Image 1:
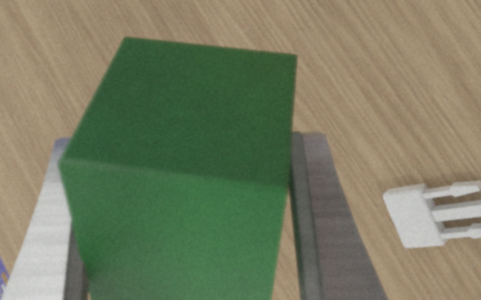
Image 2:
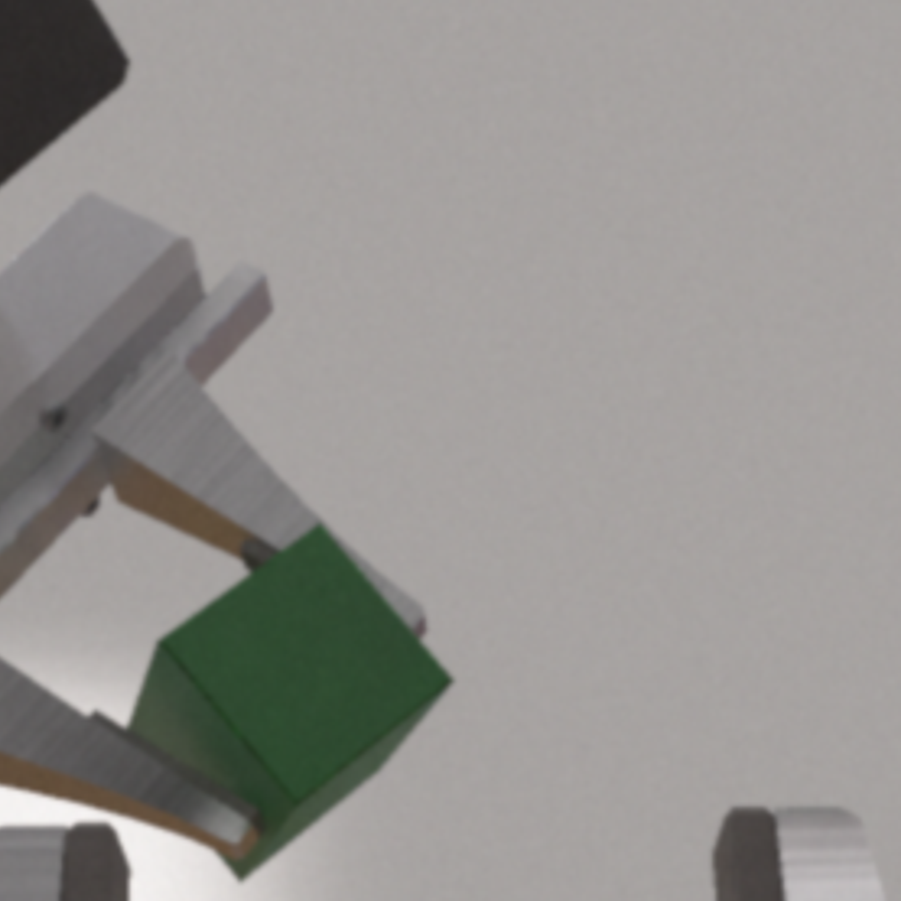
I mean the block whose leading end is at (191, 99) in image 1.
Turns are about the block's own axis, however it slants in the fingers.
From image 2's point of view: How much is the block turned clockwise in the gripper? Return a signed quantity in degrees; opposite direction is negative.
12
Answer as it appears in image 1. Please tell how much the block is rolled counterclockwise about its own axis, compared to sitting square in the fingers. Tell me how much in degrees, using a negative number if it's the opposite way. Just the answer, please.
-12
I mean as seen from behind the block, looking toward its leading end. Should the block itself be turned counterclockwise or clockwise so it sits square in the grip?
clockwise
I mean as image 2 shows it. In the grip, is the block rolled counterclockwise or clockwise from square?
clockwise
